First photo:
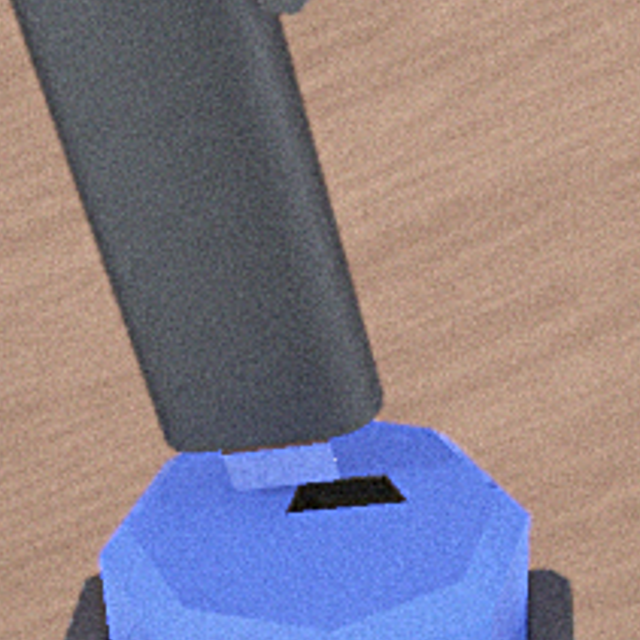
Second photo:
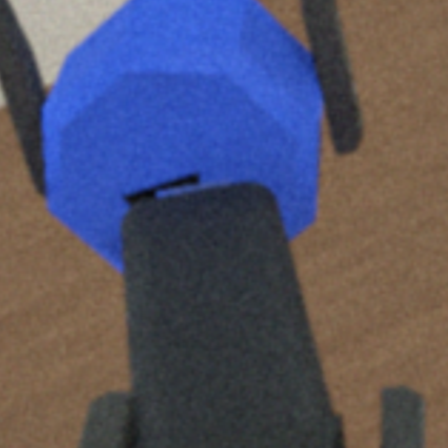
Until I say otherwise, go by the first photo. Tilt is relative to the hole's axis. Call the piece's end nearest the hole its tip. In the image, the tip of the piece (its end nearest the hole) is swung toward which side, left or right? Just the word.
right
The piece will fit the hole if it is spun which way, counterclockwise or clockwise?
counterclockwise
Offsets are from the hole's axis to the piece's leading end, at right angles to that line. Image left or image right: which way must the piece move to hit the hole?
Image right
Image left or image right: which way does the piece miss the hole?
Image left
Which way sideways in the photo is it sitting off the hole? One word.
left
